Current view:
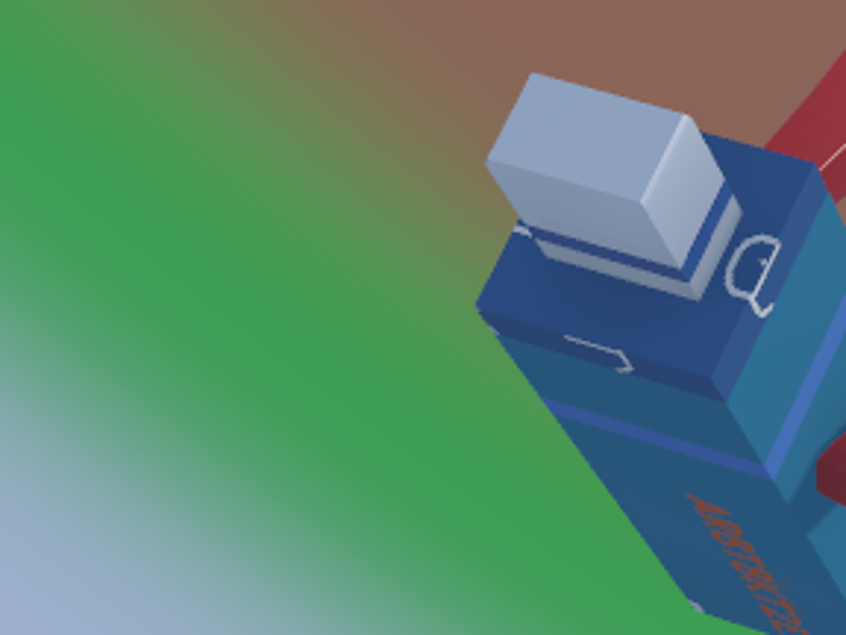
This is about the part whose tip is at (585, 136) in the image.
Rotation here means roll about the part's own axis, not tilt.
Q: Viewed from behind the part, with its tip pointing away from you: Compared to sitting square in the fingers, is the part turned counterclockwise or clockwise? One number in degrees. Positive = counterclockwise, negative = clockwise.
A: -11
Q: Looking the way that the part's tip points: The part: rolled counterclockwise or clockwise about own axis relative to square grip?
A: Clockwise
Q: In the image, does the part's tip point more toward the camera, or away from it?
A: Toward
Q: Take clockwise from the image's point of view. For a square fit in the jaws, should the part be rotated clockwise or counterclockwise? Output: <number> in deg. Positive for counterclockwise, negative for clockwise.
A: -11
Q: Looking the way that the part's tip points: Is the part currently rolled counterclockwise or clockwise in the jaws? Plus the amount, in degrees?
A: 11° clockwise
